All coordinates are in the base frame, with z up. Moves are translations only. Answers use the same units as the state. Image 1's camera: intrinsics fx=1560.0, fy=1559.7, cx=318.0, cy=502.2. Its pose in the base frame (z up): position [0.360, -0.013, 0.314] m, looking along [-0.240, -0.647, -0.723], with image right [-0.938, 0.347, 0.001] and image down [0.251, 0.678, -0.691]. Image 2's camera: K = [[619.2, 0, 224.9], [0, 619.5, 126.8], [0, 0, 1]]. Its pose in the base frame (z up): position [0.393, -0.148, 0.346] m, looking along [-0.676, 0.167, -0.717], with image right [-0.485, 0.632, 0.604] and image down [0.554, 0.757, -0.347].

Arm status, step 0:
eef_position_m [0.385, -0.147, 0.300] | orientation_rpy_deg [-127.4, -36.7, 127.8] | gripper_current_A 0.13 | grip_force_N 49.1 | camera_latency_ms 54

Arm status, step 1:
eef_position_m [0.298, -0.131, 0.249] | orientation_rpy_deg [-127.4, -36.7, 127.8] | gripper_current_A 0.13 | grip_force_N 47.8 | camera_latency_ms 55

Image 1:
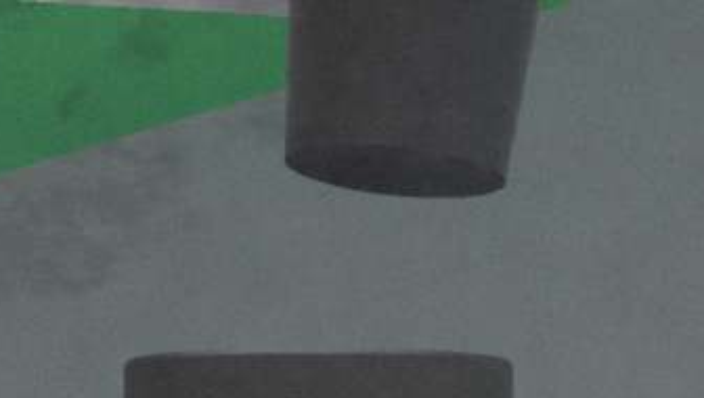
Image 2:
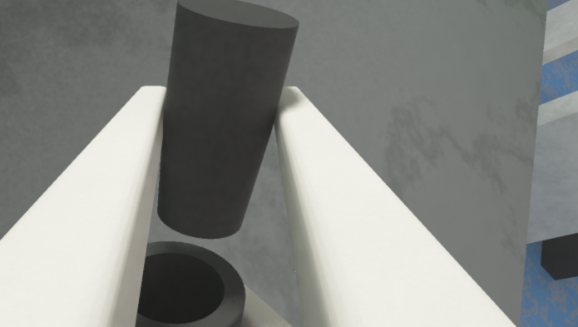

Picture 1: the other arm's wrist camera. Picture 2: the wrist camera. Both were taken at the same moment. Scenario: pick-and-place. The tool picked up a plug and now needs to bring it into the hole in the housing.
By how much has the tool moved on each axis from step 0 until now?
[-0.087, 0.016, -0.051]
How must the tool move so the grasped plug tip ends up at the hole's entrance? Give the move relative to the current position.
[0.010, 0.009, -0.011]
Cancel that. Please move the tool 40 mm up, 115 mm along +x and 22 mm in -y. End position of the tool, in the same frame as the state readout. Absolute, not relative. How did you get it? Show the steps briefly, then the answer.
Now at [0.298, -0.131, 0.249]
Move by [0.115, -0.022, 0.040]
x: 0.298 + 0.115 = 0.413
y: -0.131 - 0.022 = -0.153
z: 0.249 + 0.040 = 0.289
Final answer: [0.413, -0.153, 0.289]
